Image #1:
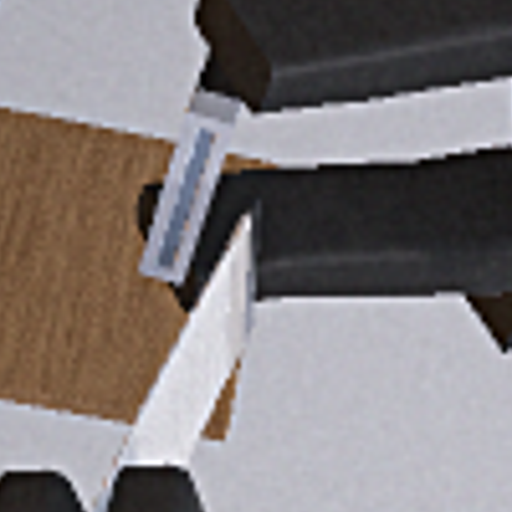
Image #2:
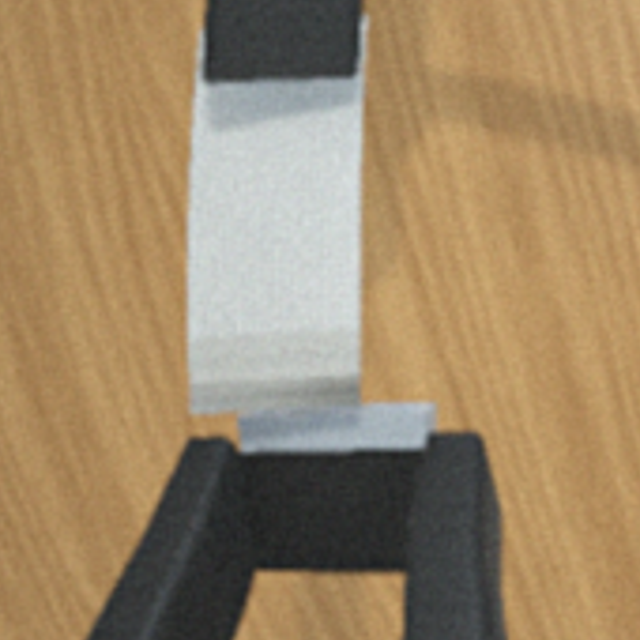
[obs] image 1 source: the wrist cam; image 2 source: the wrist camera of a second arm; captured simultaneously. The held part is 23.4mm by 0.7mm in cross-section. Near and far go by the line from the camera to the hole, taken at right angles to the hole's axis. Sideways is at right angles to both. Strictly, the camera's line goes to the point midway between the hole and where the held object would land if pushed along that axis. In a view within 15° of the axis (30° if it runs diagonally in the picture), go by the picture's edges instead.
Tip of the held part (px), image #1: (253,264)
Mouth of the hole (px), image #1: (183,203)
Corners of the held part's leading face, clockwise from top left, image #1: (256,195), (261,196), (252,327), (247,325)
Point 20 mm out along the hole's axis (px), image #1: (149,315)
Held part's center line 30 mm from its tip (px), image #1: (168,431)
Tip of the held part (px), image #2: (274,409)
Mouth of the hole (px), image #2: (334,409)
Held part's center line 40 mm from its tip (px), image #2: (276,111)
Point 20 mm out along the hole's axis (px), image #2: (324,268)
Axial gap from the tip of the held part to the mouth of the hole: 2.7 mm
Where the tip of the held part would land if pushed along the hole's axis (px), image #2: (276,429)
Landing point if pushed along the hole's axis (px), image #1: (257,250)
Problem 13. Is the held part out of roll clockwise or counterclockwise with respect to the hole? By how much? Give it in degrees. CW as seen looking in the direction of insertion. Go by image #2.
Counterclockwise, 13°
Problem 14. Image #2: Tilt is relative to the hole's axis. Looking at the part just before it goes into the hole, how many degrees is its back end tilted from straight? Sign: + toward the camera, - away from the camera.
-10°
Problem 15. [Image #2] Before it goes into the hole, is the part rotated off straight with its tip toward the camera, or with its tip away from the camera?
It's rotated with its tip toward the camera.
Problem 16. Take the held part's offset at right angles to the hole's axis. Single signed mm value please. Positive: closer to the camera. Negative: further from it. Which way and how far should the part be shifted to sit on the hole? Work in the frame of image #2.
-8.5
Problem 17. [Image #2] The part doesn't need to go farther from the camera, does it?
Yes, it does.
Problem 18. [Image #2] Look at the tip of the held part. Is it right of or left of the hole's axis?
Left
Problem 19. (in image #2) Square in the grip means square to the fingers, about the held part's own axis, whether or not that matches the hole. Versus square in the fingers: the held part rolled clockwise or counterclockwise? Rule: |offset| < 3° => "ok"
Clockwise
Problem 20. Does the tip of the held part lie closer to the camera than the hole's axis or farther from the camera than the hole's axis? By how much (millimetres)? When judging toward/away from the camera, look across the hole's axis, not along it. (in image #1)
Farther, 4.8 mm
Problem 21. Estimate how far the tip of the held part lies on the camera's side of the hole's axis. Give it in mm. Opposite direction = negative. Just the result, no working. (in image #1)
-4.8
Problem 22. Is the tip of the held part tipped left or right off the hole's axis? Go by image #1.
Right
